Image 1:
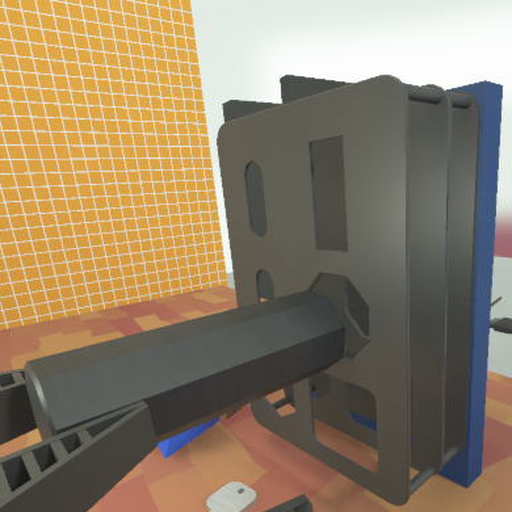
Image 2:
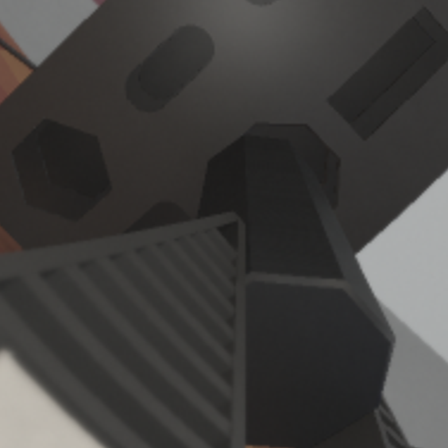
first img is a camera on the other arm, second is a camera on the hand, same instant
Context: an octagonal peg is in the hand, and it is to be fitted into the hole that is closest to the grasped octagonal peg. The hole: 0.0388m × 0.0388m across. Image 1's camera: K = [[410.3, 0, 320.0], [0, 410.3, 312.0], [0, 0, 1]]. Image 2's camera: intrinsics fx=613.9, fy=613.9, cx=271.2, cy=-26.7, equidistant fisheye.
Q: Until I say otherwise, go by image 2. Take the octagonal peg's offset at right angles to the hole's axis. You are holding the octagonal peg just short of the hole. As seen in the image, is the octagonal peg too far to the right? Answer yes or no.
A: No
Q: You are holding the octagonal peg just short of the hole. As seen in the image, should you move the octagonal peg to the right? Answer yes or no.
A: Yes
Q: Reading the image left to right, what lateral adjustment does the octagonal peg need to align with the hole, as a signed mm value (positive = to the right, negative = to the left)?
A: +7 mm
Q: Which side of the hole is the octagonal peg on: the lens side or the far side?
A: the lens side
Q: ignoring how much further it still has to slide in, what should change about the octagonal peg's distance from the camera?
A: make it farther
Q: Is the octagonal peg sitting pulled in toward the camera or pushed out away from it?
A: Pulled in toward the camera, 1 mm.
